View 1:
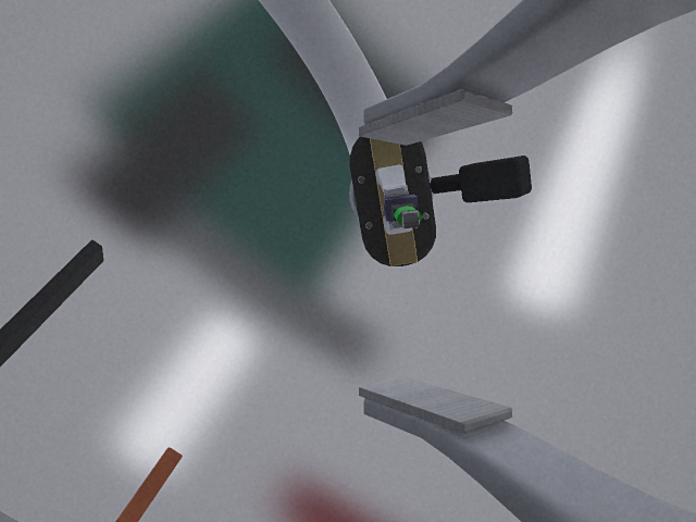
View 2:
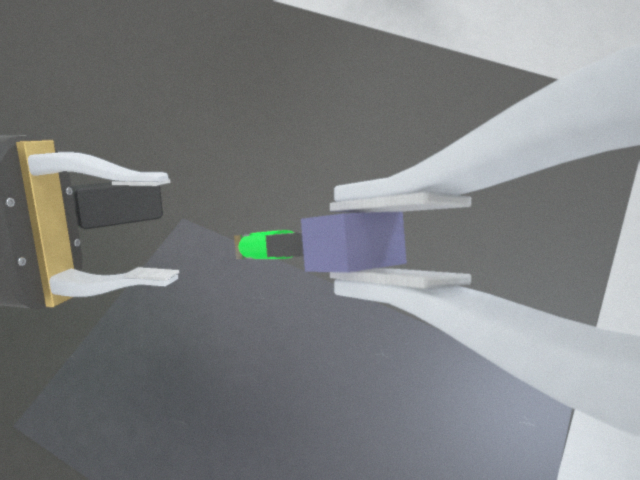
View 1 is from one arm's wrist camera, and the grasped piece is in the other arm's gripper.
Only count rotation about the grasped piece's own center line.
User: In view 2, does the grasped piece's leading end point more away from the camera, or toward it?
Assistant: Away
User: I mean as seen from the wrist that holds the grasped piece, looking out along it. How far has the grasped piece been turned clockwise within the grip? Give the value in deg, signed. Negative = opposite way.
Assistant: -4
